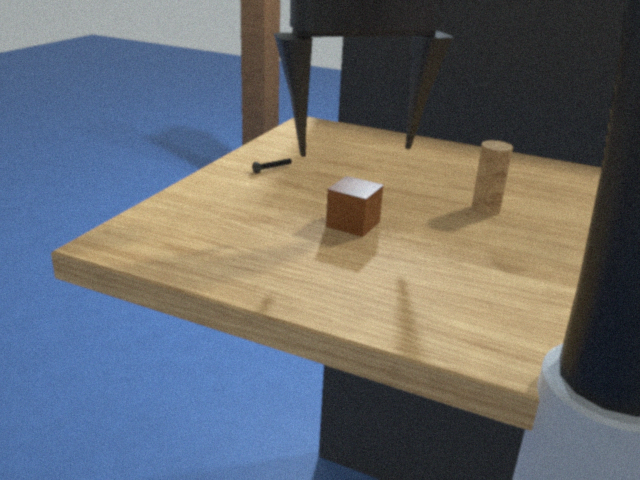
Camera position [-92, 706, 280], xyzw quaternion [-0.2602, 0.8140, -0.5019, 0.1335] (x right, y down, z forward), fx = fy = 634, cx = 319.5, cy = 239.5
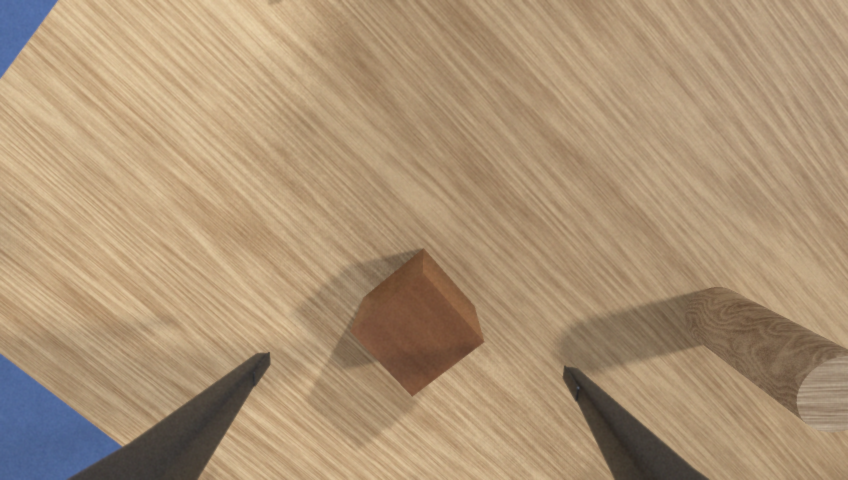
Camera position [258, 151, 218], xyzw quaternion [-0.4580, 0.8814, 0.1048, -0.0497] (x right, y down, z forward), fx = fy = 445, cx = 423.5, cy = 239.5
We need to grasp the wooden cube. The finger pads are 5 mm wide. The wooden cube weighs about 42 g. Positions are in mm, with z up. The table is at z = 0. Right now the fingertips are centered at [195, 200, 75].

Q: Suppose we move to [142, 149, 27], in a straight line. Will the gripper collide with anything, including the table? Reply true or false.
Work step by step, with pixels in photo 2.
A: Path of the gripper's tip: [416, 365] to [575, 341]
Height above the table: 75 mm to 27 mm
After 63 mm, a finger hits the wooden cube at [416, 346].
Answer: true
